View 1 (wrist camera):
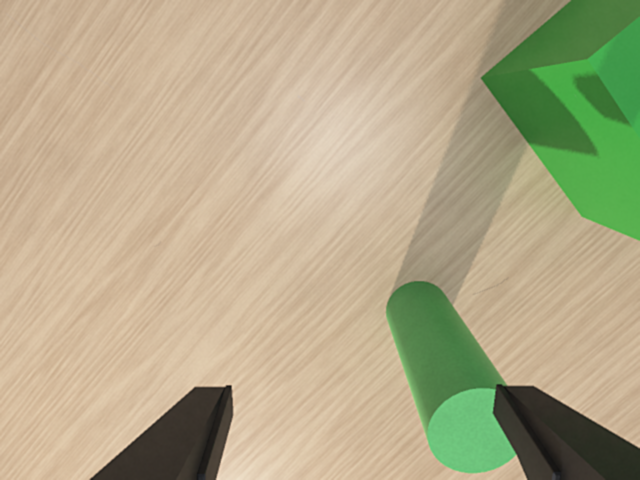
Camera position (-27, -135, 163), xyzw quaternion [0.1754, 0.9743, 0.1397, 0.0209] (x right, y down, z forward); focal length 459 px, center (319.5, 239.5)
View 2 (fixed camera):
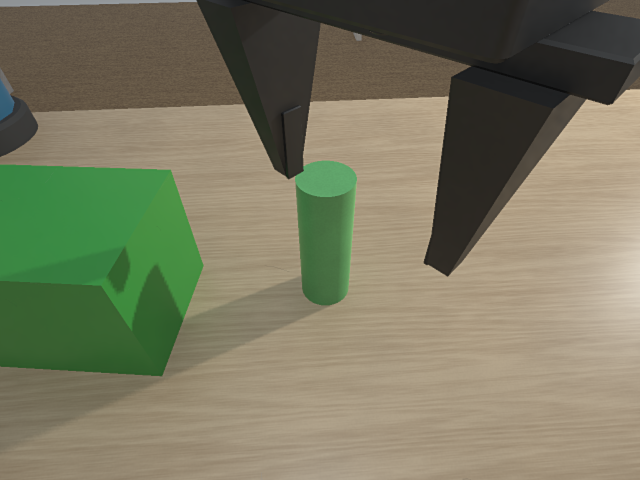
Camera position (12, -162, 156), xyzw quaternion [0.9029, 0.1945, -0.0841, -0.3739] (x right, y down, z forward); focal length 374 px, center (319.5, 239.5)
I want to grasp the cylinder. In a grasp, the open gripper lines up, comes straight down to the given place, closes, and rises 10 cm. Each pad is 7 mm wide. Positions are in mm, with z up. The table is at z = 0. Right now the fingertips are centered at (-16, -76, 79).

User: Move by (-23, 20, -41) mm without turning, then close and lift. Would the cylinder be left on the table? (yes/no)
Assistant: no

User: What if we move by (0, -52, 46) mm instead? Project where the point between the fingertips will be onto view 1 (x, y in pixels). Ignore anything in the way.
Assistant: (220, 238)

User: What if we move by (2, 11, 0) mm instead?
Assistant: (370, 442)

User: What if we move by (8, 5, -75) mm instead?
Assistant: (327, 293)
